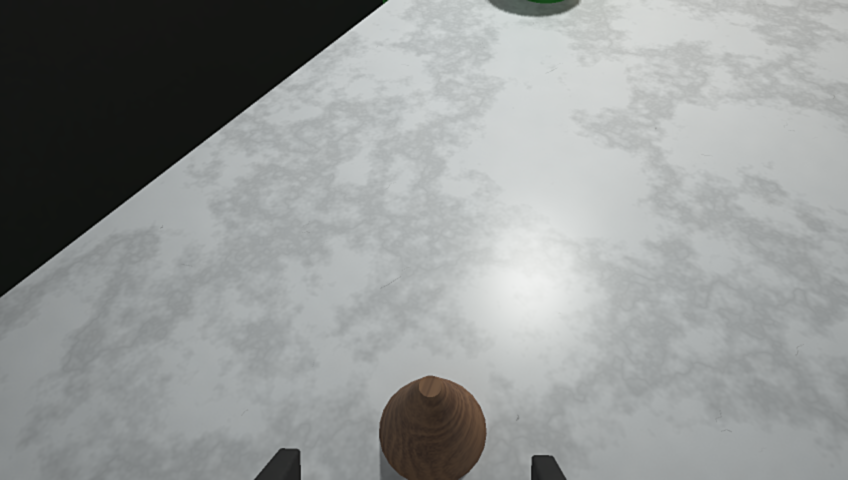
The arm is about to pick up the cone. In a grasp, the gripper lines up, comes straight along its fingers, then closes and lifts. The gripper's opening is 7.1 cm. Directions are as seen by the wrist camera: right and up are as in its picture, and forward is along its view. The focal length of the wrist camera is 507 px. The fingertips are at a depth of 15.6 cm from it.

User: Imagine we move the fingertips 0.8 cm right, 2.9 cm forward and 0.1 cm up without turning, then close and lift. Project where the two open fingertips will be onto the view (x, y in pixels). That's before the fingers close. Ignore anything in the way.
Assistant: [340, 430] and [535, 435]

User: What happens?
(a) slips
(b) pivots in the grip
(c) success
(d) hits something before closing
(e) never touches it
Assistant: a
